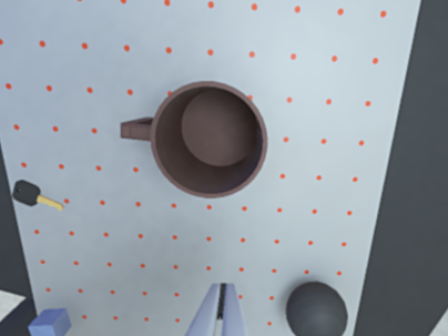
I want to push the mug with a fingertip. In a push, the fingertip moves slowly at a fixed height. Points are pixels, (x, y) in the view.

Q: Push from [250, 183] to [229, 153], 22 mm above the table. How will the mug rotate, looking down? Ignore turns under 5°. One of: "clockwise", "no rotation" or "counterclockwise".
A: no rotation
